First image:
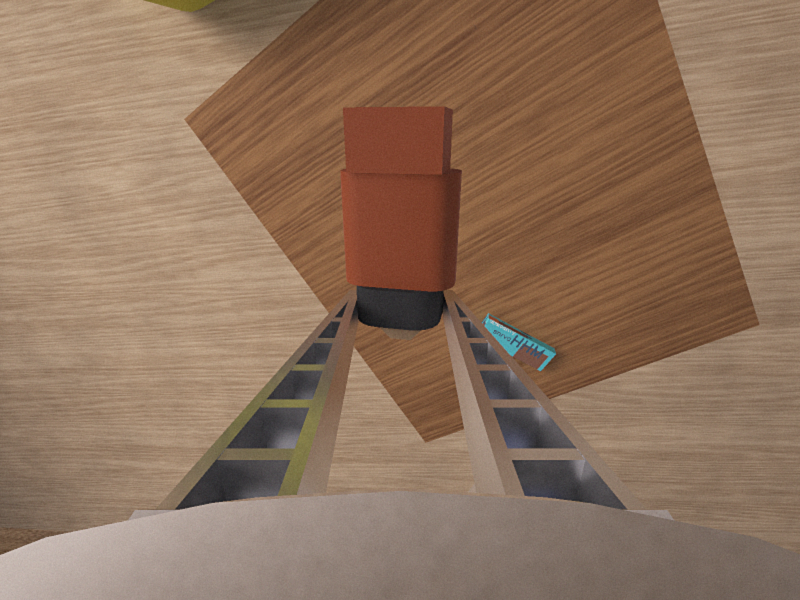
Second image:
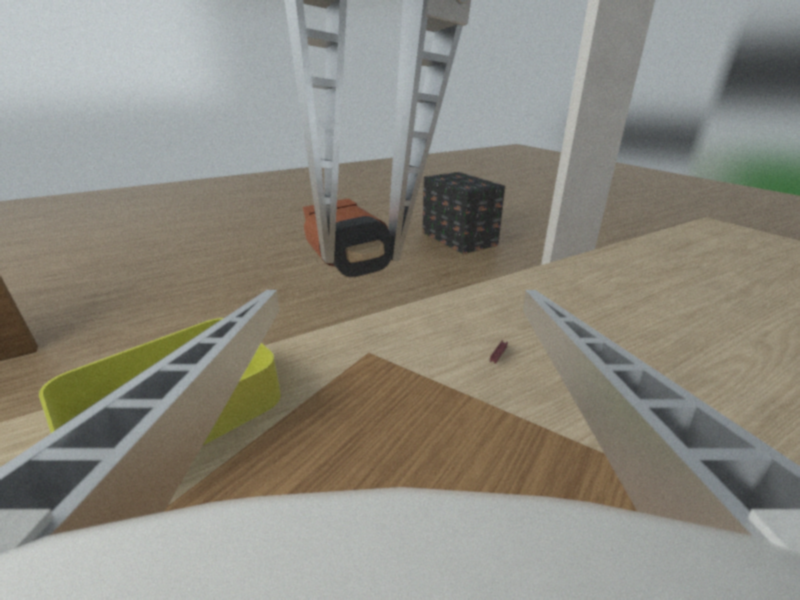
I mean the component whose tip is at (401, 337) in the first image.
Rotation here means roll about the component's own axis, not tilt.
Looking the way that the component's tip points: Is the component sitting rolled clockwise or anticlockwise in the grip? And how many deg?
12° clockwise
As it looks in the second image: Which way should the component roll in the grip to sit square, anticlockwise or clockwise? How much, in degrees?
12° clockwise
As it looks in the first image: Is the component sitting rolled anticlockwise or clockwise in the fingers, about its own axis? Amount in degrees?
12° clockwise
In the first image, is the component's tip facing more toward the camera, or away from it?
away
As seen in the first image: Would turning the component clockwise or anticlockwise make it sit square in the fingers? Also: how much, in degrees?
12° anticlockwise
